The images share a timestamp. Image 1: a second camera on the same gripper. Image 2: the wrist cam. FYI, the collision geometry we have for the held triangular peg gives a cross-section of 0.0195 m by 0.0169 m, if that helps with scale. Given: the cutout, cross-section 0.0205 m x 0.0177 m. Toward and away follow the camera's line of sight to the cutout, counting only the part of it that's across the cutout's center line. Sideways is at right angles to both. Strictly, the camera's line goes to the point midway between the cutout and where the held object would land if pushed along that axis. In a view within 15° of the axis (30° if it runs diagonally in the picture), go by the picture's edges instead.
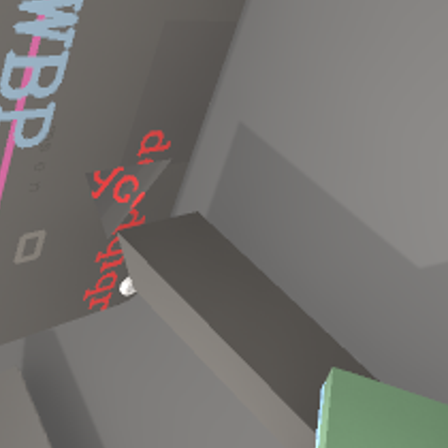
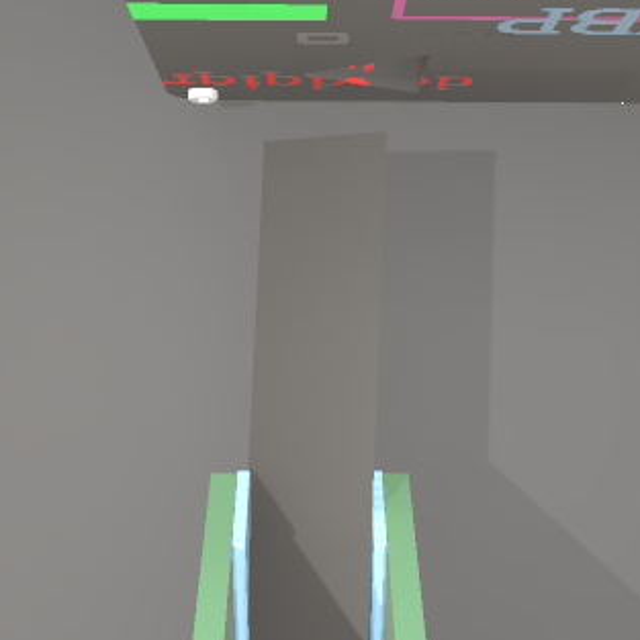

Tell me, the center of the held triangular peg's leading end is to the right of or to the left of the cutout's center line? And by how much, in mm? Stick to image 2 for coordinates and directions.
Left, 6 mm
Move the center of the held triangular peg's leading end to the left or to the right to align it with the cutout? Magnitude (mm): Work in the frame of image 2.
Right, 6 mm
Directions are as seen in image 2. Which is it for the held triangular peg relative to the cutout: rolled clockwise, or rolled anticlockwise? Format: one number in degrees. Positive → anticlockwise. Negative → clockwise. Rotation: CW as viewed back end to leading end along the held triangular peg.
0
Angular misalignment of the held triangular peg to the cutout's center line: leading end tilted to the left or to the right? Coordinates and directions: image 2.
Right
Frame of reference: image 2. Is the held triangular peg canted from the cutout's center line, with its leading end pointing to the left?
No
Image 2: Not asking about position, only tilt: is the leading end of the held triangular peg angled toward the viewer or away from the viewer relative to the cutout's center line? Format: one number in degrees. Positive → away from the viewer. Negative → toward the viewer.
0
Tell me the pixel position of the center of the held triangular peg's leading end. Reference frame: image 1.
(150, 243)
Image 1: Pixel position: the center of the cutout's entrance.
(123, 191)
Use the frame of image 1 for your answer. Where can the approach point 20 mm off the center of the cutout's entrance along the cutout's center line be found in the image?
(189, 250)
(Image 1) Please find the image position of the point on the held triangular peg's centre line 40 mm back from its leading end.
(291, 384)
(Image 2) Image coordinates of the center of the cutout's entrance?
(382, 74)
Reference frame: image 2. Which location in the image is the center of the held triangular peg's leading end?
(343, 145)
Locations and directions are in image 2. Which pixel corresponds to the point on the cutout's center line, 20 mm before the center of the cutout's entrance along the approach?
(383, 212)
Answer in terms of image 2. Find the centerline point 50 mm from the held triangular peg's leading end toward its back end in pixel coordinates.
(328, 500)
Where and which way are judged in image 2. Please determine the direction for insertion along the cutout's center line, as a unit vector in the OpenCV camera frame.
[0.00, -0.99, 0.11]
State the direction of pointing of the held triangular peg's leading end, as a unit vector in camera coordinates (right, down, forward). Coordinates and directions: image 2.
[0.04, -0.99, 0.12]
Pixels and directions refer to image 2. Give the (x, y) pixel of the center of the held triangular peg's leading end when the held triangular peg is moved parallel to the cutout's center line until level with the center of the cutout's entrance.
(343, 75)
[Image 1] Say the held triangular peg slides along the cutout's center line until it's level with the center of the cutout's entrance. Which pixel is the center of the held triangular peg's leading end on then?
(118, 214)
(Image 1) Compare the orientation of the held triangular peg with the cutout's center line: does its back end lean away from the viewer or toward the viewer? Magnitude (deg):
Away, 1 degree
